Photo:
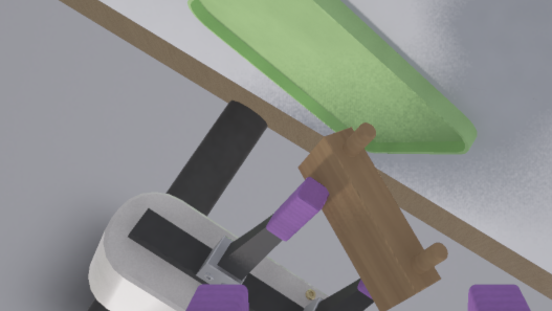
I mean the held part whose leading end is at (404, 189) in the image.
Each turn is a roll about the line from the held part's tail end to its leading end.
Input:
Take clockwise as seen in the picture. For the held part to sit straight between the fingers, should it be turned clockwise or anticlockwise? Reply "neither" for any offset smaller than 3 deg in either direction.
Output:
anticlockwise
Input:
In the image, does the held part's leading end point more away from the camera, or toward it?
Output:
toward
